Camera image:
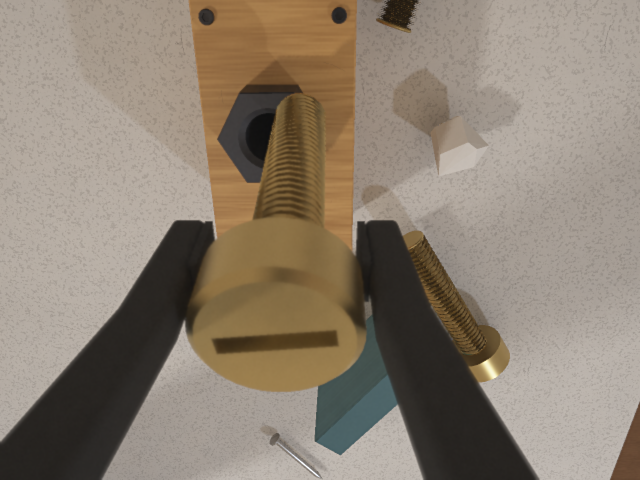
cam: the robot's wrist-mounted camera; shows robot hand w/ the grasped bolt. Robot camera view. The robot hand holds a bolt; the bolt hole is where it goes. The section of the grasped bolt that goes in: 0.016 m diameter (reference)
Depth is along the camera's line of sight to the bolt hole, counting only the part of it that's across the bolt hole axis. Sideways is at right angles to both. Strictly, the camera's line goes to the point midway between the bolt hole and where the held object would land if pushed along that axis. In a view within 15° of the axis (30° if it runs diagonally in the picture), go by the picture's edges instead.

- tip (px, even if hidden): (300, 116)
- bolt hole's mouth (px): (269, 139)
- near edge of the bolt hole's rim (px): (278, 116)
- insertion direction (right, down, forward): [0.04, -0.46, 0.89]
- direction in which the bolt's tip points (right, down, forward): [0.02, -0.61, 0.79]
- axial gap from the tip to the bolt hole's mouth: 4 mm
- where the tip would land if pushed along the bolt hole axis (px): (301, 113)
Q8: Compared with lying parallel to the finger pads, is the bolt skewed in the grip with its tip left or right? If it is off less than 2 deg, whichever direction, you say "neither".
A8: neither
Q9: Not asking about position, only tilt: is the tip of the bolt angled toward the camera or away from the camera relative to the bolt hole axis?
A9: toward
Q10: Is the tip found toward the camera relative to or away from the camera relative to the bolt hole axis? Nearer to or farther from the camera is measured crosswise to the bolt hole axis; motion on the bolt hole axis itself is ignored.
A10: toward
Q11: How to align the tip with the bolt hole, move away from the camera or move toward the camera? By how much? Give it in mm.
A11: 12 mm away
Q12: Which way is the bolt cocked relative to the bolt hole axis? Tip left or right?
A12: left
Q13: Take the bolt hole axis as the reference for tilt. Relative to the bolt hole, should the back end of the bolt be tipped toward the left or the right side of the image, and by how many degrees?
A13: Toward the left side, 6 degrees
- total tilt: 10 deg
